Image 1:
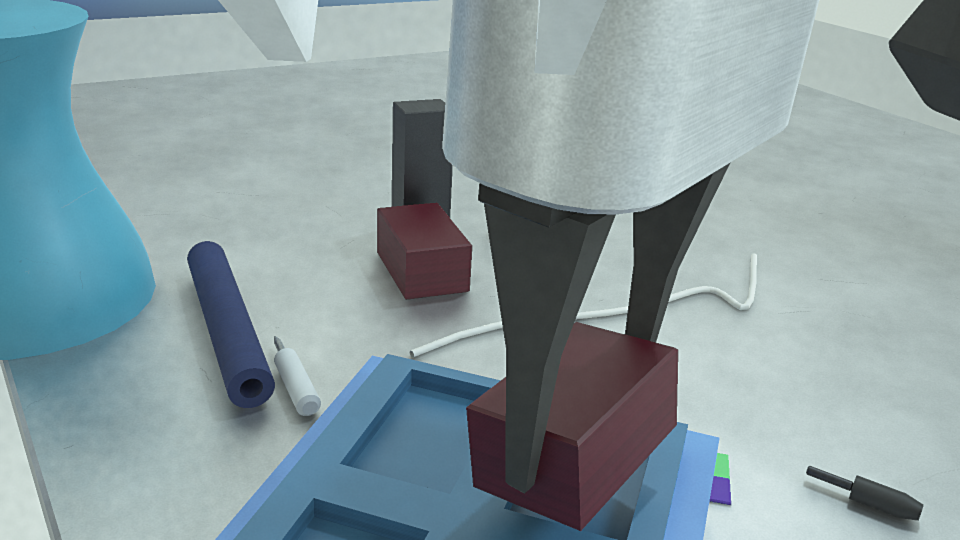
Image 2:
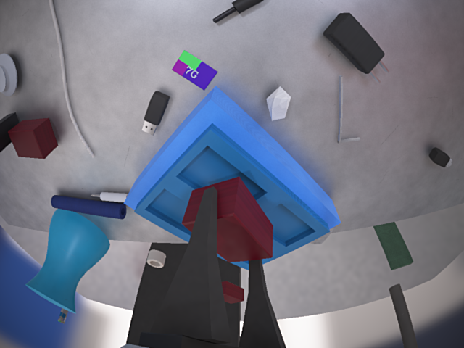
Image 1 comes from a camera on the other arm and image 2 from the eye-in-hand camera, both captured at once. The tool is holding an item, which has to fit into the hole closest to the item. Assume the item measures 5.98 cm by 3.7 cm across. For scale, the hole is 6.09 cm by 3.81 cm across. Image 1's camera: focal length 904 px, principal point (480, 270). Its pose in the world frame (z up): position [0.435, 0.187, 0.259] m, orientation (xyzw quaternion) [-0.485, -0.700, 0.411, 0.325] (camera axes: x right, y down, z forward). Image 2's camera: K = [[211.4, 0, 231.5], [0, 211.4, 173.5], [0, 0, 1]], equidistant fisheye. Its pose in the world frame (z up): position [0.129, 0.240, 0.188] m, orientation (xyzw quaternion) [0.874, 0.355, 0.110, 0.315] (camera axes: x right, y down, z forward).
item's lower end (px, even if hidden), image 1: (579, 457)
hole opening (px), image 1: (586, 465)
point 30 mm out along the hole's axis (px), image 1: (596, 389)
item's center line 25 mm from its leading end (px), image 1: (576, 388)
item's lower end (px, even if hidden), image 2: (235, 208)
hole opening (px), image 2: (222, 185)
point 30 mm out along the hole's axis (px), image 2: (219, 215)
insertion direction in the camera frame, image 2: [0.03, -0.63, 0.78]
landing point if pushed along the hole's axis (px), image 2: (236, 195)
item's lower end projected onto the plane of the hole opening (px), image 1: (574, 493)
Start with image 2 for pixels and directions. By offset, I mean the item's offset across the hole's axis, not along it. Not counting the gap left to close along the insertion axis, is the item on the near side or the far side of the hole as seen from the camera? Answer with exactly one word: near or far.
far
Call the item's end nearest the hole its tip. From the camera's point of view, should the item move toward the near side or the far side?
Toward the near side.
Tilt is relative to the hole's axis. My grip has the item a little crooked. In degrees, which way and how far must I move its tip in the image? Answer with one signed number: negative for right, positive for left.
5°
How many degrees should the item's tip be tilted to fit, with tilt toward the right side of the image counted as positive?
-5°
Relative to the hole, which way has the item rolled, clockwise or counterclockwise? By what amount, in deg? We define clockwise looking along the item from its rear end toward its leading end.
clockwise, 18 degrees
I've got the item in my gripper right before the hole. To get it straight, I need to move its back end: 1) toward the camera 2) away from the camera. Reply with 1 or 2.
1
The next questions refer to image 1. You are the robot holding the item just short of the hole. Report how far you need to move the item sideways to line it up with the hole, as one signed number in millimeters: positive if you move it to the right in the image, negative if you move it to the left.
+3 mm
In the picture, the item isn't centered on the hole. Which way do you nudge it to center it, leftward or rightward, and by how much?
Rightward, 3 mm
